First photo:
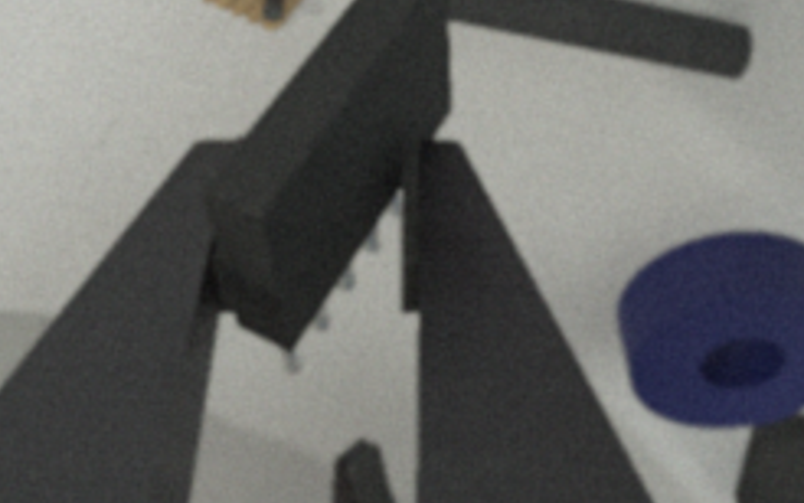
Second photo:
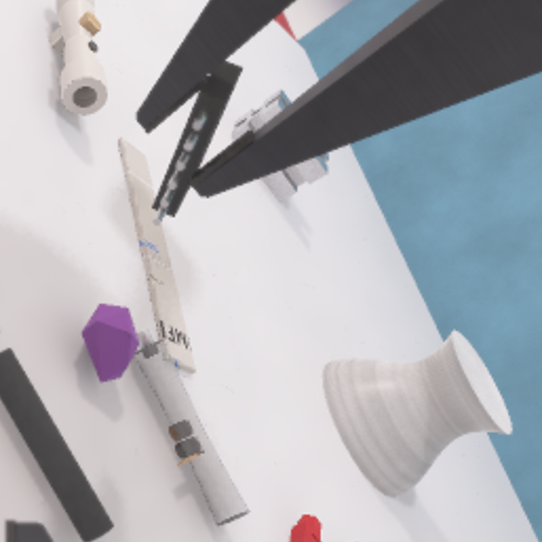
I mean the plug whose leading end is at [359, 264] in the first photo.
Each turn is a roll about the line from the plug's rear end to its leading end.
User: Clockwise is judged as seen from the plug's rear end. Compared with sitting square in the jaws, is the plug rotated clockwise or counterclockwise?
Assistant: clockwise
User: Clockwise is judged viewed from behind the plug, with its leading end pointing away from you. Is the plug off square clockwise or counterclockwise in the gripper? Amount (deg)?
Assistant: 29° clockwise
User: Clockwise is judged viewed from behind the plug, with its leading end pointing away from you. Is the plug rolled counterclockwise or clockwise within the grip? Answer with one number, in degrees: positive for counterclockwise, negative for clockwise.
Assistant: -29
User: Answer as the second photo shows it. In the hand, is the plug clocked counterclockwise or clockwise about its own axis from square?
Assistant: counterclockwise
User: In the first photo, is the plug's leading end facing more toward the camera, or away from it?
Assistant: away
